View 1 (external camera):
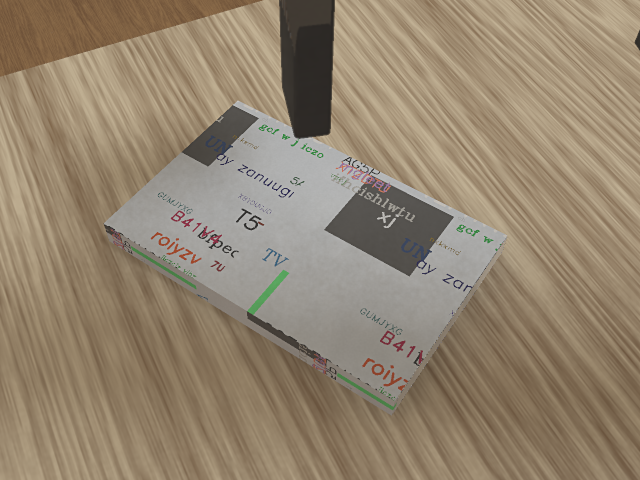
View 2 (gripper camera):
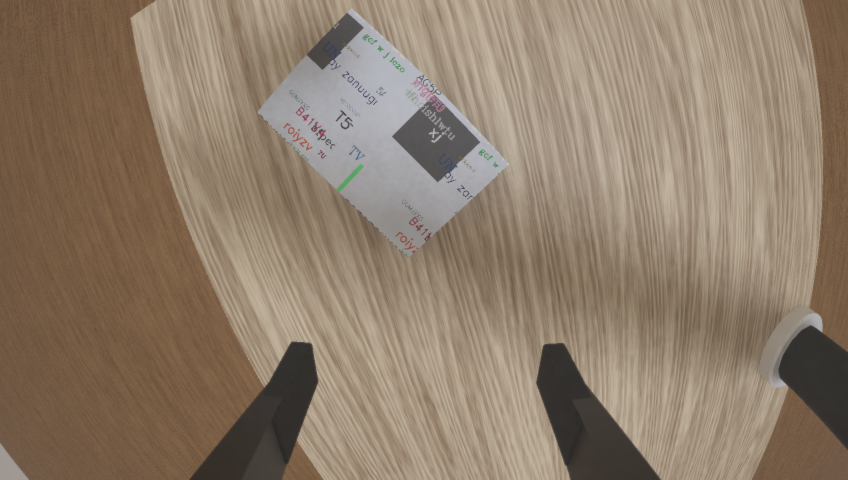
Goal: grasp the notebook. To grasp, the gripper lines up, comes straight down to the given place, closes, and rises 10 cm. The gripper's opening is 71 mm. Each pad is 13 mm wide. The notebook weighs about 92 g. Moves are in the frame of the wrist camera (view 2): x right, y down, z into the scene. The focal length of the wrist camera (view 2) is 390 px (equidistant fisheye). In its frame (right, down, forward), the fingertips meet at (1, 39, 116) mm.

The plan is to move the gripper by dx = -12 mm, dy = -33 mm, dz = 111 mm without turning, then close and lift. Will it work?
No

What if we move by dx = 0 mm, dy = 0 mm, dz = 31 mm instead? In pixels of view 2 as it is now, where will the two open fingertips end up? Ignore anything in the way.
(336, 339) and (517, 340)

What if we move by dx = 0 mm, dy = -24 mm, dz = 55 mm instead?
(346, 274) and (506, 275)

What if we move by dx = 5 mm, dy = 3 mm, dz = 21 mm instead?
(344, 355) and (536, 355)

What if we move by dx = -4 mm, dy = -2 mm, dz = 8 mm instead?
(312, 349) and (522, 352)
